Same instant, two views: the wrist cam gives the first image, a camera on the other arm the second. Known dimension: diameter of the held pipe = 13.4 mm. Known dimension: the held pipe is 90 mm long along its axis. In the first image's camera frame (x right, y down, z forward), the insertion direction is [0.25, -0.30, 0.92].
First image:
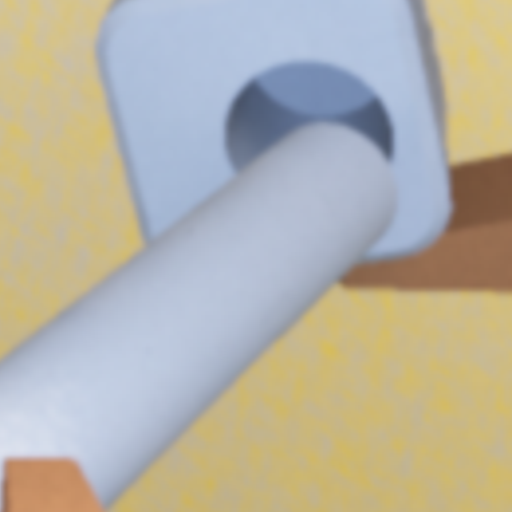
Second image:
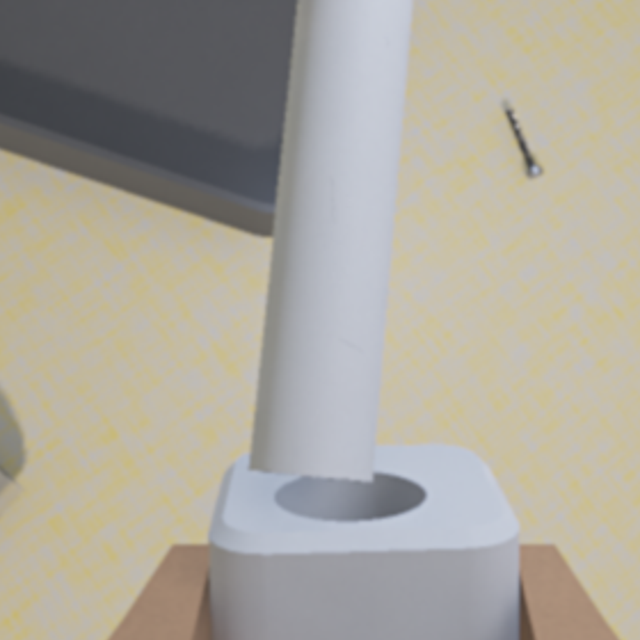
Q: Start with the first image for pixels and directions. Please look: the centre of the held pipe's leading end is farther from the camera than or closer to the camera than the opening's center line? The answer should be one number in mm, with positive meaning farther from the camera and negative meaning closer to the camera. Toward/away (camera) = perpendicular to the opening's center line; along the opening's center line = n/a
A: 3.6
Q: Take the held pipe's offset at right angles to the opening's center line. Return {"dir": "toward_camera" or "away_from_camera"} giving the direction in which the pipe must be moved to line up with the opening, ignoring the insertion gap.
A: {"dir": "toward_camera"}
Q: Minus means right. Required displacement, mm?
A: 2.9 mm
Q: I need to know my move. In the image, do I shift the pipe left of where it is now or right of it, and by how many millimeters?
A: Left of it, 2.9 mm
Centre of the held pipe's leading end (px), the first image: (332, 187)
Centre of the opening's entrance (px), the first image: (308, 138)
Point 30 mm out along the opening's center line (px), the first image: (288, 278)
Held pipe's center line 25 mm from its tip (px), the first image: (223, 282)
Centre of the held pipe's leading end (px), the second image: (310, 476)
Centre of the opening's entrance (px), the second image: (350, 494)
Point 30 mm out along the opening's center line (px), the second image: (347, 219)
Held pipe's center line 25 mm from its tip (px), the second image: (331, 249)
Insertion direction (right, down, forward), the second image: [0.01, 0.99, 0.13]
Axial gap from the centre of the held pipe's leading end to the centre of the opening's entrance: 2.7 mm
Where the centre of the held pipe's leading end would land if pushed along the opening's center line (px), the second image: (310, 500)
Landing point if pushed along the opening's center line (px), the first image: (333, 176)
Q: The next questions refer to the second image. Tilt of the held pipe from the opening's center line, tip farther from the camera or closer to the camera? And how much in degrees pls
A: 18.7° closer
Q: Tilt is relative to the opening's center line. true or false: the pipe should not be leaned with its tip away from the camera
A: false
